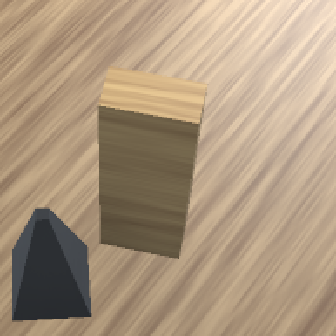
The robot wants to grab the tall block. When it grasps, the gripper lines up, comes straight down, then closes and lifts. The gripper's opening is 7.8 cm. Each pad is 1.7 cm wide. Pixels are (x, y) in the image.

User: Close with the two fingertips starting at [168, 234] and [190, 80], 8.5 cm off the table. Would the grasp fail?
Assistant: No
